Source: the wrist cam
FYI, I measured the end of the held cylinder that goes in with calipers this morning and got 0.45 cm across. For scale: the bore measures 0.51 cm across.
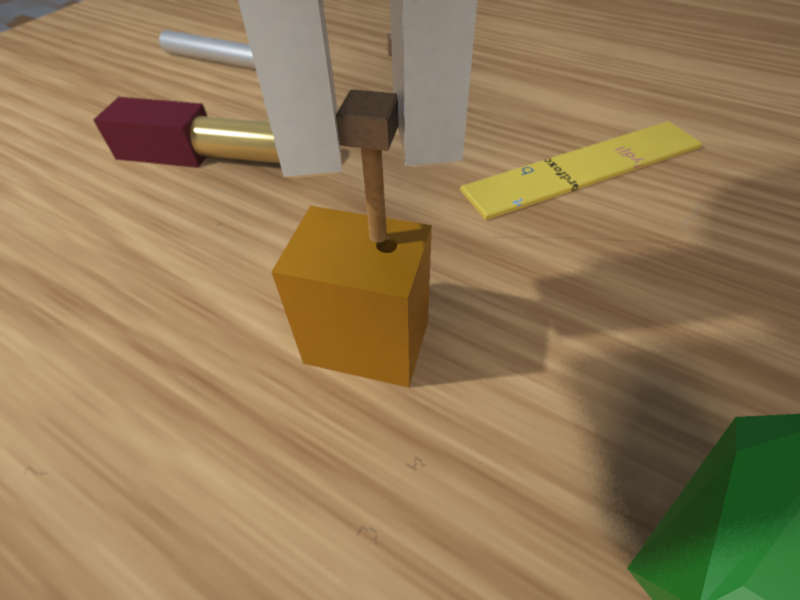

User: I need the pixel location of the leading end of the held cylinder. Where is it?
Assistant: (378, 237)
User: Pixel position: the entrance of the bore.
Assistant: (387, 244)
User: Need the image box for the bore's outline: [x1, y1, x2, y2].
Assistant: [377, 238, 397, 251]
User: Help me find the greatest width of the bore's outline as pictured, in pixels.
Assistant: 19
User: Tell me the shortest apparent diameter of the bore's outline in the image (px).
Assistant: 14
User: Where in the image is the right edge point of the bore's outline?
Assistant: (397, 244)
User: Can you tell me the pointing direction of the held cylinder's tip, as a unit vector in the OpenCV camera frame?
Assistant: [0.02, 0.63, 0.78]
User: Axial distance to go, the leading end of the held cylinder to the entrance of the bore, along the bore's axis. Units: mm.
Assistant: 1.1 mm
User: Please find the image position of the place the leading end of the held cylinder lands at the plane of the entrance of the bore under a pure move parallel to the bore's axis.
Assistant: (378, 240)
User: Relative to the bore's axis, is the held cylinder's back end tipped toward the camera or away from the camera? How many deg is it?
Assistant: 0°
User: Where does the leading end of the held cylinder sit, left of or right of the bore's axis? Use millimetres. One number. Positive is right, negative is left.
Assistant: -2.2
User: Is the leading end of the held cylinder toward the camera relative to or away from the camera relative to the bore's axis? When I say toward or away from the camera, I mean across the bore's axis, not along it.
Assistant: Away
